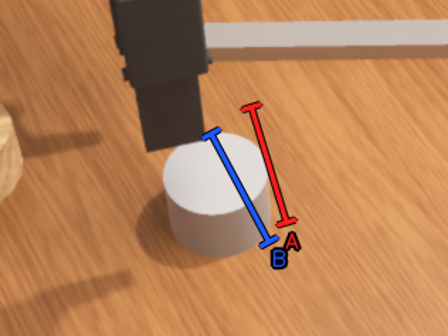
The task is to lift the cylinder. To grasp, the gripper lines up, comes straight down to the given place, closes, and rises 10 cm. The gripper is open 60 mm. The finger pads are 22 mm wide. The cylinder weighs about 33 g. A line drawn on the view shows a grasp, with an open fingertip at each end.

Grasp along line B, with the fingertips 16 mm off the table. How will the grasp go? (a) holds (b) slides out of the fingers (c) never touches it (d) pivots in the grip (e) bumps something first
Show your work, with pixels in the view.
Open fingertips: (211, 133) and (268, 241)
Way in: clear.
The fingers overlap it by 12 mm from their tips.
Width at the pads: 40 mm
Once gripped, the pads press on it head-on.
Weight: about 33 g
Center of mass: (218, 194), 9 mm horizontally from the middle of where it's gripped
The pads can hold that.
Answer: a
